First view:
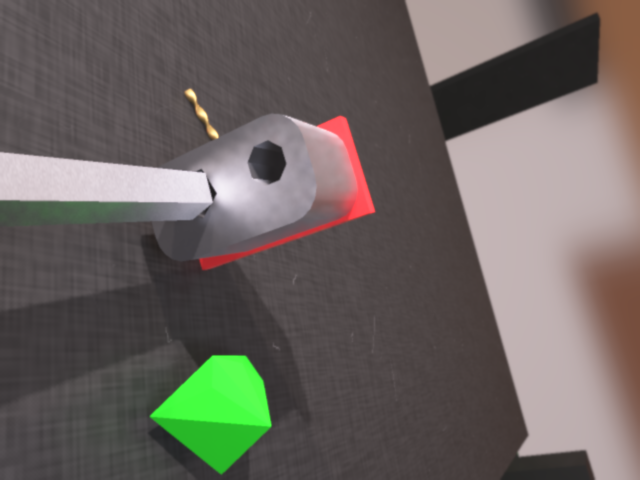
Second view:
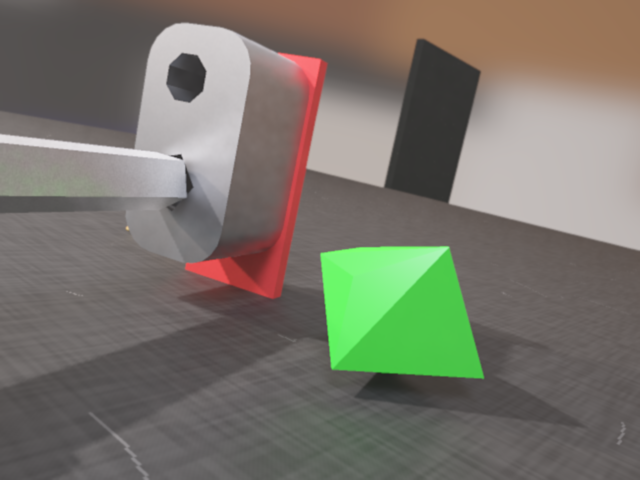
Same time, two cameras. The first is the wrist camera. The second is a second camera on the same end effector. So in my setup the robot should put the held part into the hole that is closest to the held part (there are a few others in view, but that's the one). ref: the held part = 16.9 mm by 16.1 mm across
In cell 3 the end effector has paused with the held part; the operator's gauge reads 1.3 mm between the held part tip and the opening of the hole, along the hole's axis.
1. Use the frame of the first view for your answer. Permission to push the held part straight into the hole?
No. Turn the held part 20° counterclockwise, as seen from its back end. Then push it straight in.
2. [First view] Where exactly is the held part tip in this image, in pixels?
(193, 193)
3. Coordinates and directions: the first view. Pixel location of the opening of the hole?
(195, 193)
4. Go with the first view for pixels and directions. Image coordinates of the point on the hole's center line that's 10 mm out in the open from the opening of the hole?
(176, 193)
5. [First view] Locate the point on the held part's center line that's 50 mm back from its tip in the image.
(64, 189)
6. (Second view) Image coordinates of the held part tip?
(166, 180)
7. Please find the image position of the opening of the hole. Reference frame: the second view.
(169, 180)
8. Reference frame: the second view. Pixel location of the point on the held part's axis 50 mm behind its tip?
(13, 173)
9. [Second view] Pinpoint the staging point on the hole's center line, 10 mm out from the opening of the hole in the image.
(145, 179)
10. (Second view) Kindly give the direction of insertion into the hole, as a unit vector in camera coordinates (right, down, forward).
[0.41, -0.06, 0.91]
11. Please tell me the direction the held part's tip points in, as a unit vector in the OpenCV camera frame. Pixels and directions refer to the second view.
[0.41, -0.06, 0.91]
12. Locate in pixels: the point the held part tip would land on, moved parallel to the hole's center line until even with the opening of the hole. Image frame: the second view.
(169, 180)
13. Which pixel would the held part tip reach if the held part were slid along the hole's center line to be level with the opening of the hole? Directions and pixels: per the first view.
(195, 194)
